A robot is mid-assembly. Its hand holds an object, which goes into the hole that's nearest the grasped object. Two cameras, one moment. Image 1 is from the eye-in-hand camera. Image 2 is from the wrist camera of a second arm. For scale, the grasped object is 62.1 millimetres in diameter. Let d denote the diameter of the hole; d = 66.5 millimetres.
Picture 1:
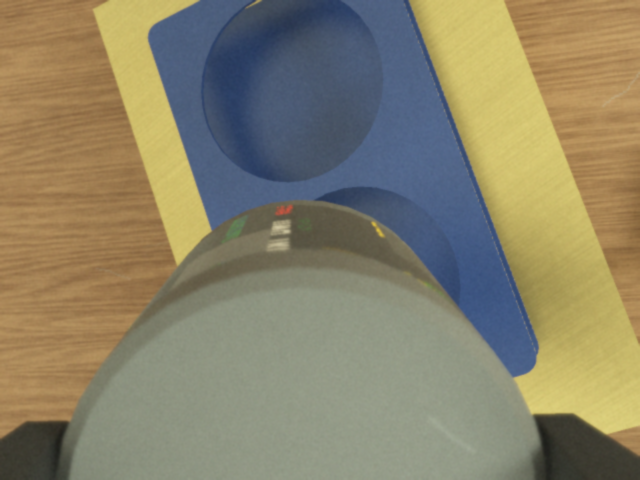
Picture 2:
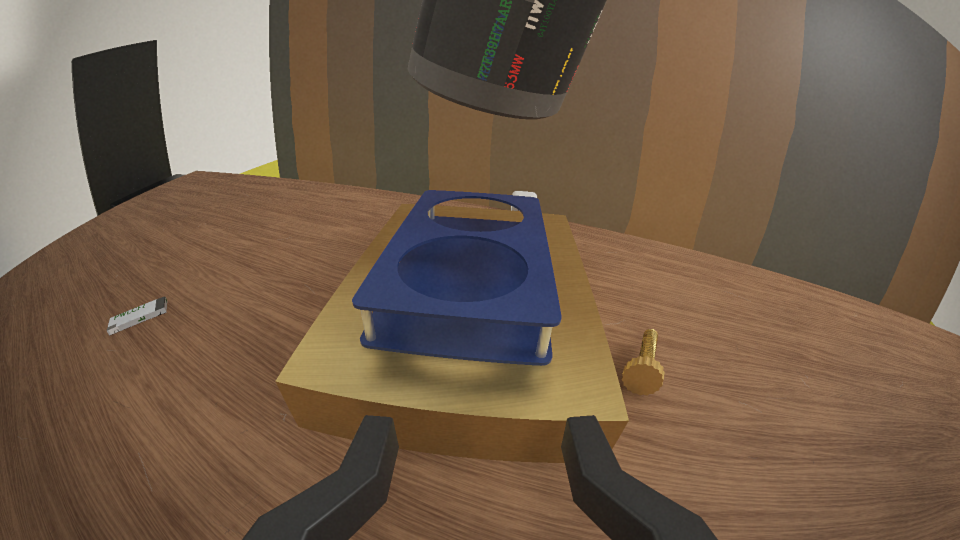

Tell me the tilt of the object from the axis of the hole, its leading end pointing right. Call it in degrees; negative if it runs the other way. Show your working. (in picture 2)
Leading end at (484, 85)
30 mm back along its center line: (506, 16)
If it were straight, that would be at (487, 13)
The difference has a component of 18.1 px right
At about 2.67 px/mm, that's 18.1 / 2.67 = 6.8 mm
Its rear end leans asin(6.8 / 30) = 13° that way, so its leading end points left
So: -13
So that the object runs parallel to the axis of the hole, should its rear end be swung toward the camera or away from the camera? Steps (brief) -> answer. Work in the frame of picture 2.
If it were straight, the object would be seen about 89° from end-on
It's seen about 73° from end-on
Its rear end leans 89 - 73 = 16° toward the camera, so its leading end points away from the camera
So: away
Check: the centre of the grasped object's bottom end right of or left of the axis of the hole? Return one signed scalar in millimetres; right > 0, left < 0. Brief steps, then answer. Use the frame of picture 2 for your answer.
Leading end at (484, 85), hole at (462, 263)
Gap along the axis ≈ 87.0 mm
Pushed straight in, it lands at (475, 273)
Its miss has a component of 13.0 px right
Scale that way ≈ 2.02 px/mm
Offset = 13.0 / 2.02 = 6.4 mm
So: 6.4
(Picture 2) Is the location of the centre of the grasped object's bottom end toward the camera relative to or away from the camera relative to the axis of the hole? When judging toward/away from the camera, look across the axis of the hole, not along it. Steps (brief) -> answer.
Picture 2: leading end at (484, 85), hole at (462, 263)
Picture 1: leading end at (301, 339), hole at (359, 286)
Let g be the gap along the axis, d the offset away from picture 2's camera, and s the offset to the right in picture 2
s ≈ 6.4 mm
In picture 2 it looks 70.8 mm out along the axis: 0.87 g + 0.5 d - 0.01 s = 70.8
In picture 1 it looks 8.1 mm across the axis (down is positive): -0.98 d - 0.18 s = 8.1
Solving: g = 86.9 mm, d = -9.4 mm
So: toward
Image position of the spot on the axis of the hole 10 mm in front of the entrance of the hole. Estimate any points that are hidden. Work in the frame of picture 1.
(351, 288)
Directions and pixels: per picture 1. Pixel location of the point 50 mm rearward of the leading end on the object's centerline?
(302, 435)
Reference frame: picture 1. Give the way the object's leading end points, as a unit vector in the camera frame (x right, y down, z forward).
[-0.03, -0.16, 0.99]
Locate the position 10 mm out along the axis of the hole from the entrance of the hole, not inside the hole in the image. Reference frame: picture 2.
(463, 245)
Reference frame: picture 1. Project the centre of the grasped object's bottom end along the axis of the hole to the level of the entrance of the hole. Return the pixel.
(388, 304)
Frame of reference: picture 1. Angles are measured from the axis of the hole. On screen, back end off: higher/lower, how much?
Lower, 9°
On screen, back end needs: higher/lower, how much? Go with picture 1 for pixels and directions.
Higher, 9°
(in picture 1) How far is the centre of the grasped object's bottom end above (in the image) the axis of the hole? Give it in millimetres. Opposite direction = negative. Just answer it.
-5.8
